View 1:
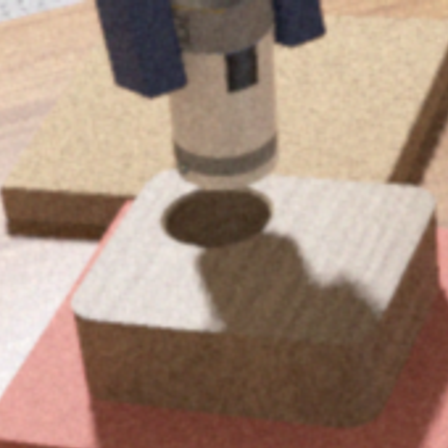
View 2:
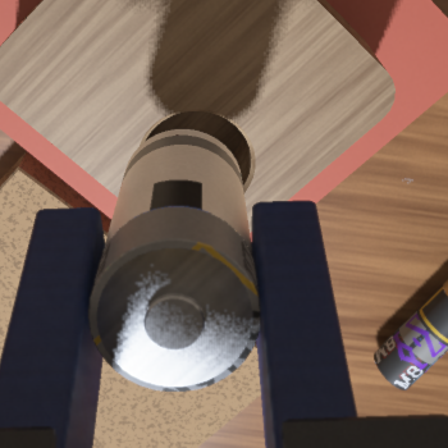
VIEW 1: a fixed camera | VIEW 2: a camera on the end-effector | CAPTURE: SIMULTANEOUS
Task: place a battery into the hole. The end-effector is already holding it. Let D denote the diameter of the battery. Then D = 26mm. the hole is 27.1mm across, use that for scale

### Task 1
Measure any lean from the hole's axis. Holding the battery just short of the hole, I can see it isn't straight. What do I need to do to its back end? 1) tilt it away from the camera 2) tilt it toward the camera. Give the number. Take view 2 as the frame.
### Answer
1
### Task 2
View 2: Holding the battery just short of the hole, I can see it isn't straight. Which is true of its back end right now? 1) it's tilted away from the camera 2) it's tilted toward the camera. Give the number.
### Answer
2
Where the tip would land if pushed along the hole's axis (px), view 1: (233, 218)
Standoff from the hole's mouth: 17.1 mm
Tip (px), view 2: (182, 184)
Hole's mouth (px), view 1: (217, 215)
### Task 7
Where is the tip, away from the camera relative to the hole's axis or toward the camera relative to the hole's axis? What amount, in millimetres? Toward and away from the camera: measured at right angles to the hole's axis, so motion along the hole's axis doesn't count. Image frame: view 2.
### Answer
Toward, 3.8 mm
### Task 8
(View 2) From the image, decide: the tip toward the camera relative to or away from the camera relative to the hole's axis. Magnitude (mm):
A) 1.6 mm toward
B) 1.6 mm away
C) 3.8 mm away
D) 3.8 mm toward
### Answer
D
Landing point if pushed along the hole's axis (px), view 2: (184, 149)
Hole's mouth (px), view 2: (196, 163)
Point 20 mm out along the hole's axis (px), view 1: (208, 145)
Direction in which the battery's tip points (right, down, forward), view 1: [0.09, 0.68, 0.73]
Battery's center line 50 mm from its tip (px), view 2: (174, 319)
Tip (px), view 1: (226, 159)
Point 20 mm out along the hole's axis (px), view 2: (195, 207)
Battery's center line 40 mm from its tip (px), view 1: (216, 18)
